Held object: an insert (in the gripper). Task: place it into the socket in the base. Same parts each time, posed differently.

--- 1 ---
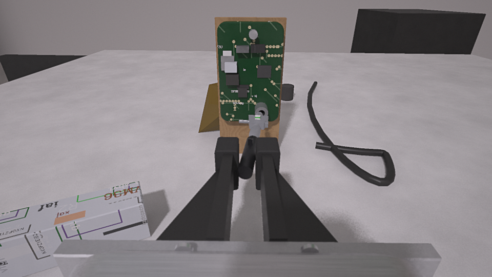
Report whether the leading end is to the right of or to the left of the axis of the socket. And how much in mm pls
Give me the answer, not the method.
left, 1.7 mm
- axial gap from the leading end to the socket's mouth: 11.1 mm

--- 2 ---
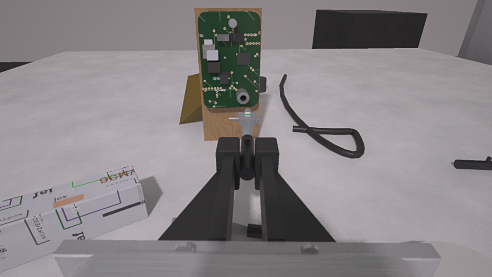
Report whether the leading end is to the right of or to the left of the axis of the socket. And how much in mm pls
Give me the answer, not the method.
0.0 mm
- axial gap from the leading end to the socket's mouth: 28.8 mm

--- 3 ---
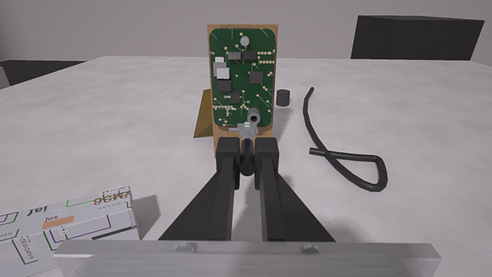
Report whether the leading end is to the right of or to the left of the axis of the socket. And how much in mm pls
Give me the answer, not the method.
left, 5.1 mm
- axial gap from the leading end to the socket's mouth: 10.4 mm

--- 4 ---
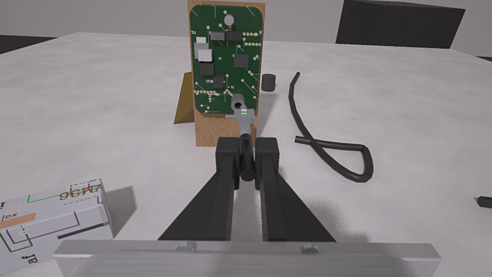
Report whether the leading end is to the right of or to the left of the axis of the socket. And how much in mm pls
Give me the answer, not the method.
right, 3.9 mm
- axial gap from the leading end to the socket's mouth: 2.6 mm

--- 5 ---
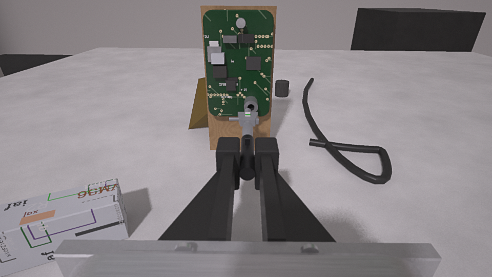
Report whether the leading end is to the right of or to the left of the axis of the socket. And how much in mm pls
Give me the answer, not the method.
left, 2.3 mm
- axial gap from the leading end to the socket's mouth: 2.7 mm

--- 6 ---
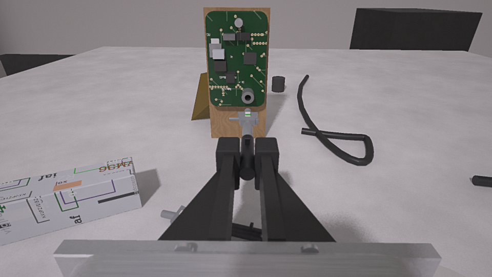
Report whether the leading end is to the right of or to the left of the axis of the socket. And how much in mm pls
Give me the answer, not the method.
0.0 mm
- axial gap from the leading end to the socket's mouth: 29.0 mm

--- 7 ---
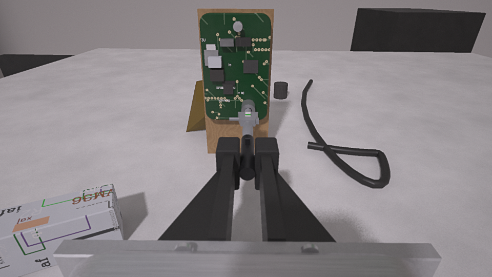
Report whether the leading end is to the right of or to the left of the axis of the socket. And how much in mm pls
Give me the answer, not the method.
left, 0.2 mm
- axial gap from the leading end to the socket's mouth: 0.2 mm

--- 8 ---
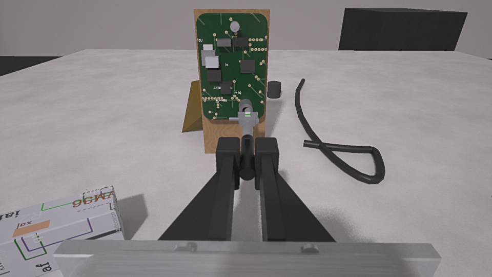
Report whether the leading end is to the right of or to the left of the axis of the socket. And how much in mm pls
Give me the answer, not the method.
right, 1.3 mm
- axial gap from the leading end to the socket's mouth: 1.7 mm
